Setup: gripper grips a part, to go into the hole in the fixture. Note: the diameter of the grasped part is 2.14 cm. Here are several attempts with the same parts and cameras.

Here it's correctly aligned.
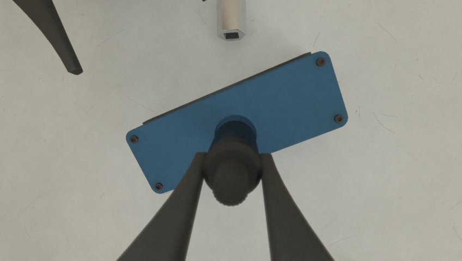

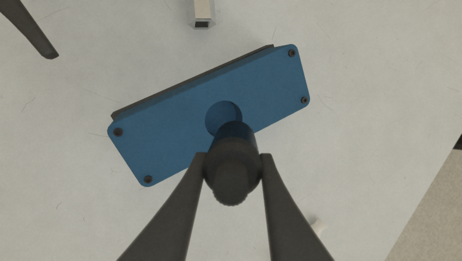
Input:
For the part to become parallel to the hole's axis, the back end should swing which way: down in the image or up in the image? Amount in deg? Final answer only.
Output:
Down, 2°
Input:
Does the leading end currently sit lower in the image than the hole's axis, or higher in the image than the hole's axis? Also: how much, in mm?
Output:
Lower, 6.2 mm
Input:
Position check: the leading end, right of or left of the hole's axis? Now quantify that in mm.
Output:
Right, 0.2 mm

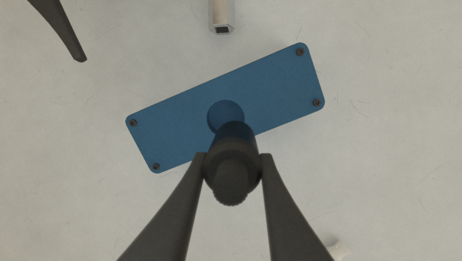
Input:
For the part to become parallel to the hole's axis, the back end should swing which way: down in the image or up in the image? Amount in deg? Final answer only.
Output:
0°
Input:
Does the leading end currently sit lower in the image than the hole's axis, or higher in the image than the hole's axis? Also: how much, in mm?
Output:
Lower, 6.9 mm
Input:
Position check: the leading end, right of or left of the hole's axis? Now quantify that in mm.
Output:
Right, 6.0 mm

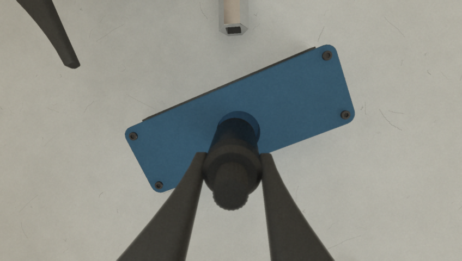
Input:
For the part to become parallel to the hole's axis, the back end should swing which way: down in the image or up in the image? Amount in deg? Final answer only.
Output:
Up, 3°
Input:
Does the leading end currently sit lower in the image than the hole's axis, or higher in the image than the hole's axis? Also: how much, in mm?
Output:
Lower, 1.1 mm
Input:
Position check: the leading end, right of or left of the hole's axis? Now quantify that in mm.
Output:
Left, 1.7 mm

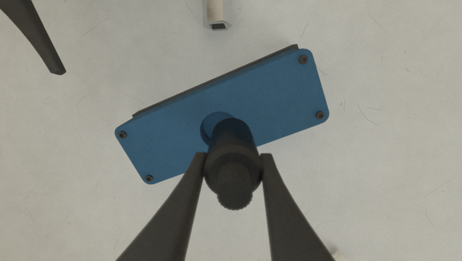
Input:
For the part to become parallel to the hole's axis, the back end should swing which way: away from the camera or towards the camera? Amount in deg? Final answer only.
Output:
Away, 3°
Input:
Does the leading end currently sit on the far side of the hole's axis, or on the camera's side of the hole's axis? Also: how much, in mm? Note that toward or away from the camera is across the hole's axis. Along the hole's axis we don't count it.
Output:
Camera's side, 2.8 mm
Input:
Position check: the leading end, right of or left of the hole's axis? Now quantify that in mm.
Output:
Right, 6.8 mm

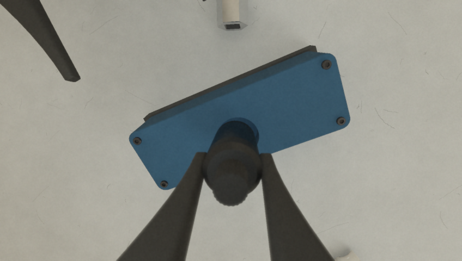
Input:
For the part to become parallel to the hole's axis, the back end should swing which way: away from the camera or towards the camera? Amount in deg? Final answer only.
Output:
Away, 8°
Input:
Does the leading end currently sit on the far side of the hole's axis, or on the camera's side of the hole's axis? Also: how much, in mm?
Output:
Camera's side, 2.4 mm
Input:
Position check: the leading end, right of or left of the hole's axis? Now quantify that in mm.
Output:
Left, 1.6 mm

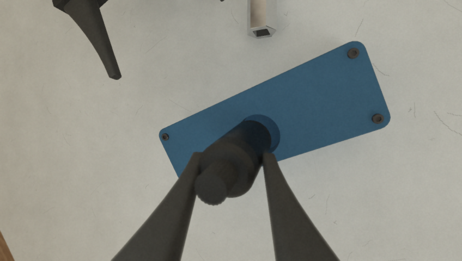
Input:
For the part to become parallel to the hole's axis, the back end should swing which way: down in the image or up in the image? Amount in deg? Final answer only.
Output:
Up, 1°
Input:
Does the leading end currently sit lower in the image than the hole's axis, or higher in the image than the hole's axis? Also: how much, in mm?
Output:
Lower, 0.4 mm
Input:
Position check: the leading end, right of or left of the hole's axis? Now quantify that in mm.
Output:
Left, 2.2 mm

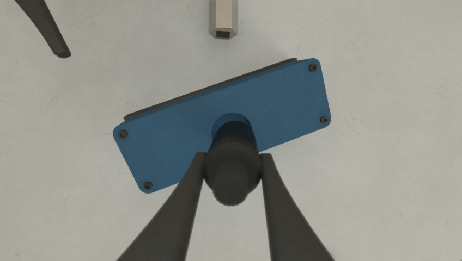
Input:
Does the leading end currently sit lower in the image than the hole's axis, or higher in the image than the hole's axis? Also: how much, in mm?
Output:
Lower, 1.0 mm
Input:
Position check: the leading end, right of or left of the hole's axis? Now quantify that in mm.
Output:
0.0 mm
